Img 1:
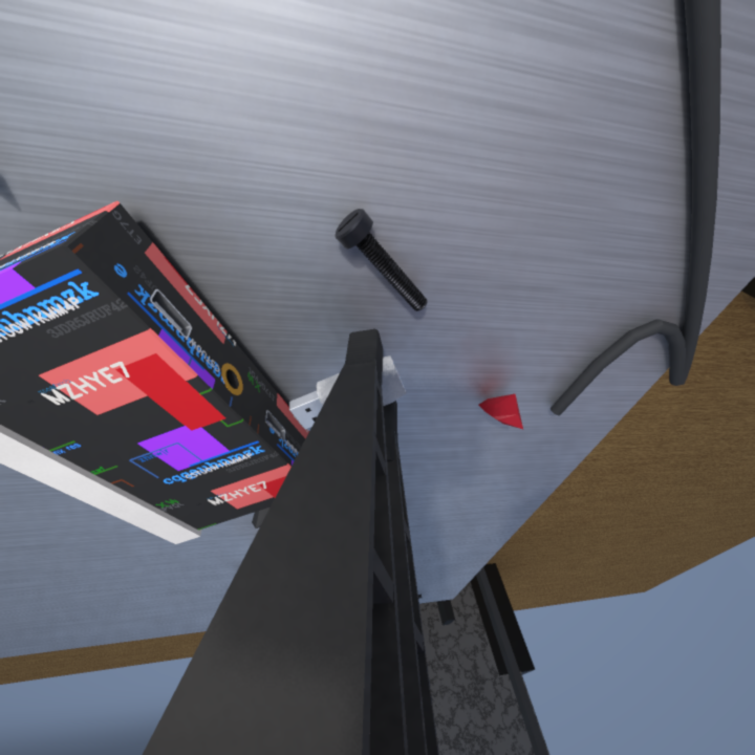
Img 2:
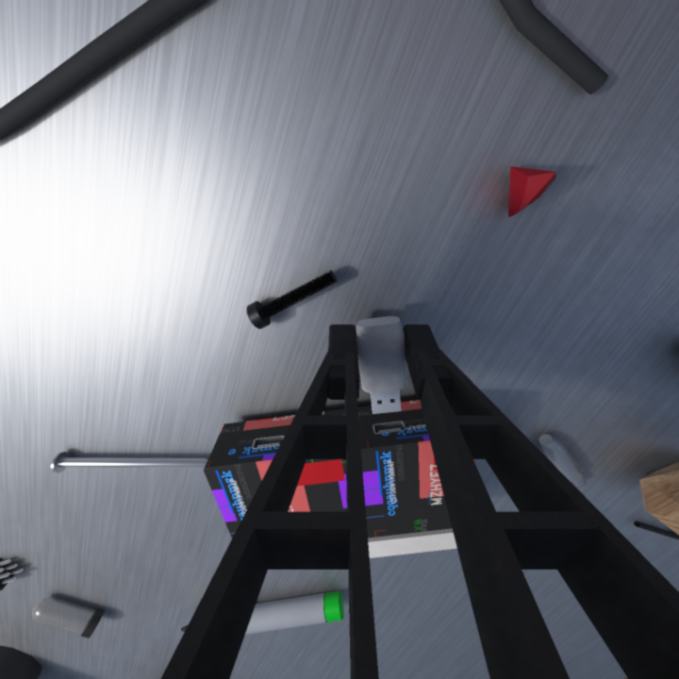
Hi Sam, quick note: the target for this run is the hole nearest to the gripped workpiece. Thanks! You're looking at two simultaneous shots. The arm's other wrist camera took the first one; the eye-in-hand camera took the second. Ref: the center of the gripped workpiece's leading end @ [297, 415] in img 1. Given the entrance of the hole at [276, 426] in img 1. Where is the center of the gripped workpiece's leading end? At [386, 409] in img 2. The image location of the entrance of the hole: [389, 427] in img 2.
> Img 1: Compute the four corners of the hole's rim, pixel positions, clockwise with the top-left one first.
[267, 410], [284, 429], [284, 441], [266, 421]
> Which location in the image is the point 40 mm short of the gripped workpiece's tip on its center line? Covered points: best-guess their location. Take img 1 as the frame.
[398, 375]
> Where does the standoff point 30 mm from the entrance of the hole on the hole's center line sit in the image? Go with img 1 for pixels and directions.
[350, 399]
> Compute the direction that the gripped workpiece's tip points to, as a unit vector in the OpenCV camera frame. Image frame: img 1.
[-0.92, 0.37, 0.09]
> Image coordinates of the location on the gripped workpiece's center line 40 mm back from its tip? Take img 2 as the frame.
[378, 321]
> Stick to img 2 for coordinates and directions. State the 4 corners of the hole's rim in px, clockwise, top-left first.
[373, 425], [402, 421], [405, 429], [375, 433]
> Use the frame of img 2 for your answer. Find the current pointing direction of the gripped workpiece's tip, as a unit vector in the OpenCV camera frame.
[0.14, 0.92, 0.37]
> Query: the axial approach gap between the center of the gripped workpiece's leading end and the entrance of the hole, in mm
9.0 mm
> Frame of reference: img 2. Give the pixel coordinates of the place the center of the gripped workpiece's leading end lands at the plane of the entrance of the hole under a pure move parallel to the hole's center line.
[387, 426]
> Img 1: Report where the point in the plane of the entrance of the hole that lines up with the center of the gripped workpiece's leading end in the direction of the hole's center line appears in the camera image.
[275, 423]
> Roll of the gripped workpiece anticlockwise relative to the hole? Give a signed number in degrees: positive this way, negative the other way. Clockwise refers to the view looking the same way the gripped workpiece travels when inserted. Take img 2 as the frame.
-2
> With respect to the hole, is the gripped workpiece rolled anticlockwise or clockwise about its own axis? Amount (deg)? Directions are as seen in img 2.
clockwise, 2°
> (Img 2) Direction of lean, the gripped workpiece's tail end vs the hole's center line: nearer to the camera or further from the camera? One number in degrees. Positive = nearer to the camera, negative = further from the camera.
-3
